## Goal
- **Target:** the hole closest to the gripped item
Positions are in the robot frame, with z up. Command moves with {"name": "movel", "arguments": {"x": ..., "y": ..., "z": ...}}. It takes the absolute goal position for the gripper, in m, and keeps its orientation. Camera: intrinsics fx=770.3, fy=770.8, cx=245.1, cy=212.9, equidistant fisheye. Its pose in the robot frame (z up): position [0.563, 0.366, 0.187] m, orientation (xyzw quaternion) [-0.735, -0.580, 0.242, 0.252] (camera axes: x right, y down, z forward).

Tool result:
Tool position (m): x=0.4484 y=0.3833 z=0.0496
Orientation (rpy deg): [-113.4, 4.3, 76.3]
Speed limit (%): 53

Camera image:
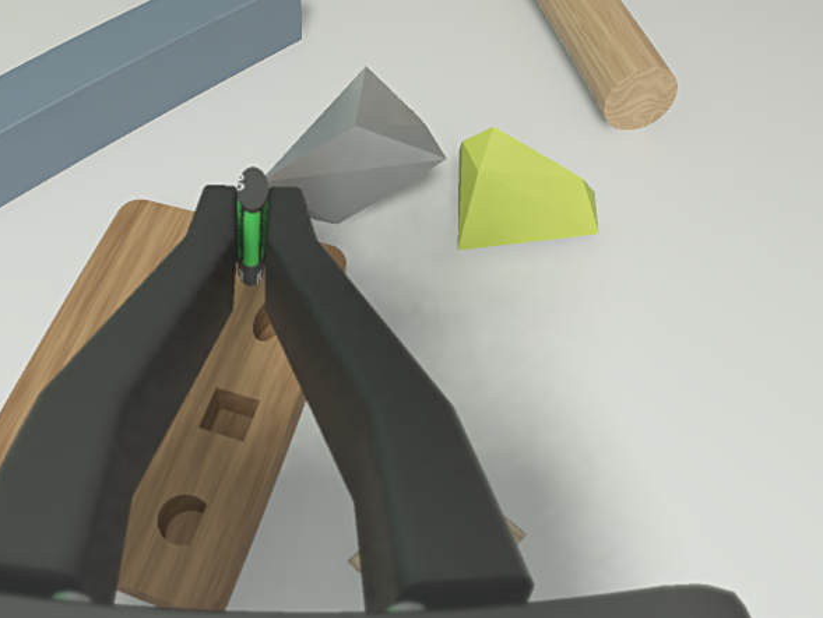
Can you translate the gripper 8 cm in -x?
{"name": "movel", "arguments": {"x": 0.3684, "y": 0.3833, "z": 0.0496}}
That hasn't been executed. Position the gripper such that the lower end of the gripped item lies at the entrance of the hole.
{"name": "movel", "arguments": {"x": 0.4500, "y": 0.3866, "z": 0.0262}}
